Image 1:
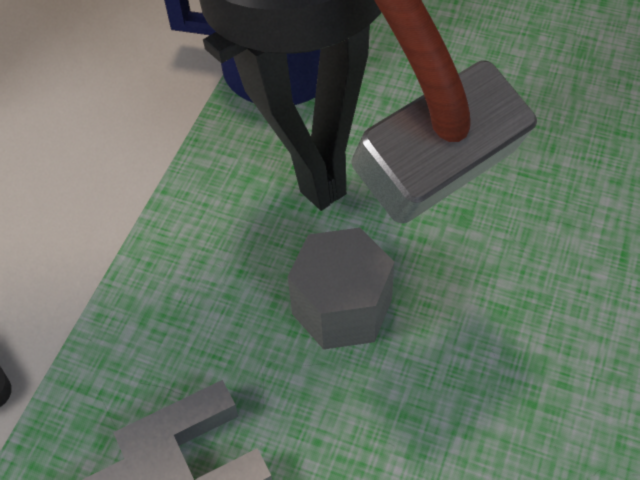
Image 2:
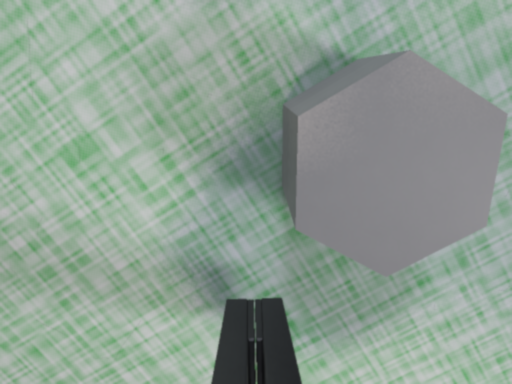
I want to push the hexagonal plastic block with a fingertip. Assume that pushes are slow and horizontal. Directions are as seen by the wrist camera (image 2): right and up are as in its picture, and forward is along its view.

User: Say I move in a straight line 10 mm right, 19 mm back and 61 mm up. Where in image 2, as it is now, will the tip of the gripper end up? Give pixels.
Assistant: (293, 112)

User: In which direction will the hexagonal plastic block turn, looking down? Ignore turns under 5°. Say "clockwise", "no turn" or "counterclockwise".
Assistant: clockwise
